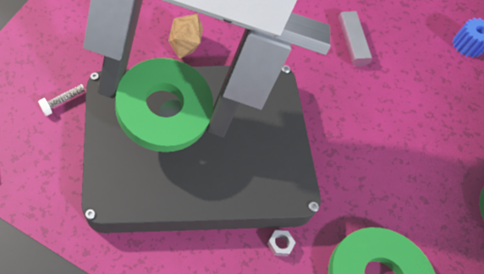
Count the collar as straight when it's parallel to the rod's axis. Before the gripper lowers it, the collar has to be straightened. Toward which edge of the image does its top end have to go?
Left
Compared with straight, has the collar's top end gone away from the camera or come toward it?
Toward
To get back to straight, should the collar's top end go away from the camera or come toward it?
Away
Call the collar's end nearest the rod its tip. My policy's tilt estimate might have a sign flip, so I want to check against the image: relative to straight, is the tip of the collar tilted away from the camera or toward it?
The tip is tilted away from the camera.
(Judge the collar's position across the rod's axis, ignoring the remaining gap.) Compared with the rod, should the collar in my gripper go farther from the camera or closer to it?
It should go closer to the camera.
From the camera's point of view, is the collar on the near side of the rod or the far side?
The far side.
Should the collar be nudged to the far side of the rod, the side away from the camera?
No
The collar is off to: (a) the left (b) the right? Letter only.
a
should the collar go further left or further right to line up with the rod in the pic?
further right
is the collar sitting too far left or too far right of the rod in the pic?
too far left
